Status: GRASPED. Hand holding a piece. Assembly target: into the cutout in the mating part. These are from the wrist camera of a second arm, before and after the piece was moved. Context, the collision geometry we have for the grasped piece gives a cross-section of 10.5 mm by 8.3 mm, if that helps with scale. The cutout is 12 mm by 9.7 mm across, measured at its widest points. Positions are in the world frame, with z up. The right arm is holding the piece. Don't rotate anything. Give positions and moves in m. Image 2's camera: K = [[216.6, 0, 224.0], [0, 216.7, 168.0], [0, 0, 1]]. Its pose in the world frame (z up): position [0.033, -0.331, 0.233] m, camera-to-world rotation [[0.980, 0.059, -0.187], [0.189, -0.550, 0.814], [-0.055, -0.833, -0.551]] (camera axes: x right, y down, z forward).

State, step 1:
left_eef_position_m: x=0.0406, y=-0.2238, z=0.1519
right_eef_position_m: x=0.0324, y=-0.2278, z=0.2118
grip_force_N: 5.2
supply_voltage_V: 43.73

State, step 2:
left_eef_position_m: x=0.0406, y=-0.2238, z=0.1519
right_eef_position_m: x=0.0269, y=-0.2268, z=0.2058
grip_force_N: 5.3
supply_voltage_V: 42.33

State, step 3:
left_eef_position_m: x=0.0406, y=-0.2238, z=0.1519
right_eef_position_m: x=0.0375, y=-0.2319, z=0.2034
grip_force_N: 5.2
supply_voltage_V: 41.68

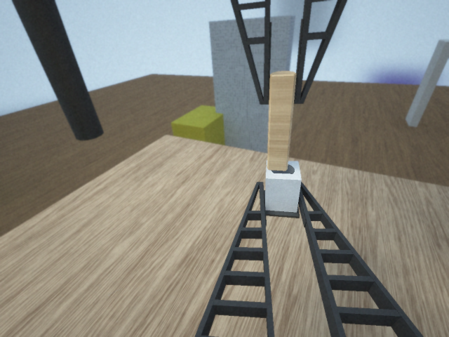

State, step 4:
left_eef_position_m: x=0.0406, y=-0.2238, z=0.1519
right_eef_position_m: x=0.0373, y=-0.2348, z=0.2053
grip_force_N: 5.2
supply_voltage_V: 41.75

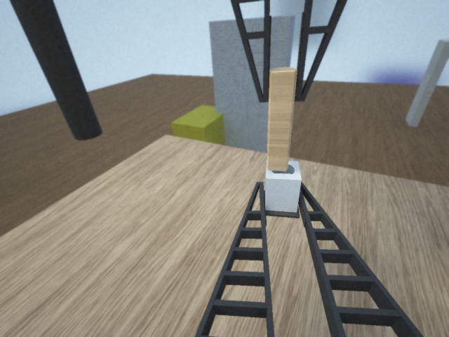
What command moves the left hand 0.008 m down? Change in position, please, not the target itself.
x=0.0000, y=0.0000, z=-0.0080

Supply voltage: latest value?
41.75 V
